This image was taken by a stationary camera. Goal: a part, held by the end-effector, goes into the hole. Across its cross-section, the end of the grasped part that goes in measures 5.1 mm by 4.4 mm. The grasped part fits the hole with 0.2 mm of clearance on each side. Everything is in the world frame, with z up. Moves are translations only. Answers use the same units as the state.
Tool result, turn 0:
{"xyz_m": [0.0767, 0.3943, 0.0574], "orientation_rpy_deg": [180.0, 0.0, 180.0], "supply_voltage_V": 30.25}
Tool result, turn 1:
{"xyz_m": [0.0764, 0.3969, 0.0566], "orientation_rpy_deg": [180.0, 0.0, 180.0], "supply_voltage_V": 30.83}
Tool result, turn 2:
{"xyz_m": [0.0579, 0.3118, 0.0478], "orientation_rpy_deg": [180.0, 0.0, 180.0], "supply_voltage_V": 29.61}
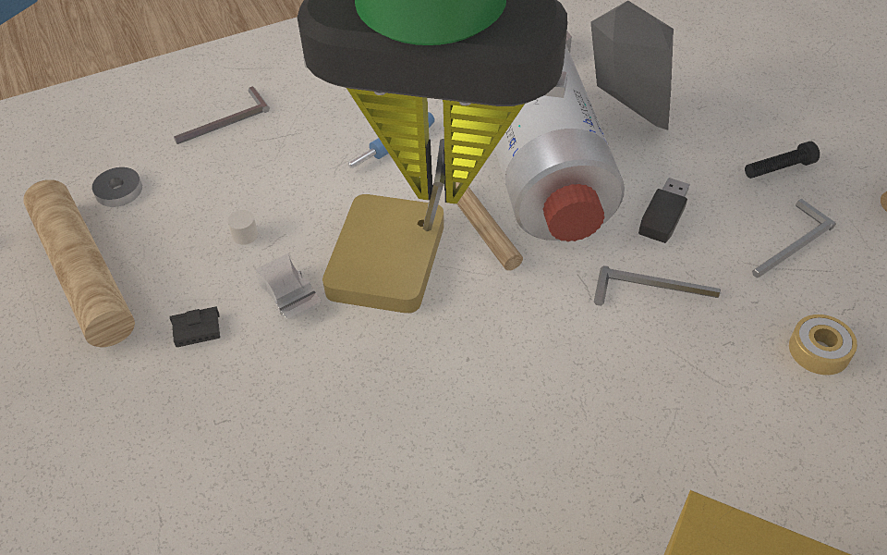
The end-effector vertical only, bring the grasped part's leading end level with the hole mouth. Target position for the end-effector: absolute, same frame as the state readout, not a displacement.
[0.0579, 0.3118, 0.0469]
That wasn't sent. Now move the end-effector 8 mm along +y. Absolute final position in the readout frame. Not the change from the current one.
[0.0579, 0.3198, 0.0478]
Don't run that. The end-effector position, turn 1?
[0.0764, 0.3969, 0.0566]
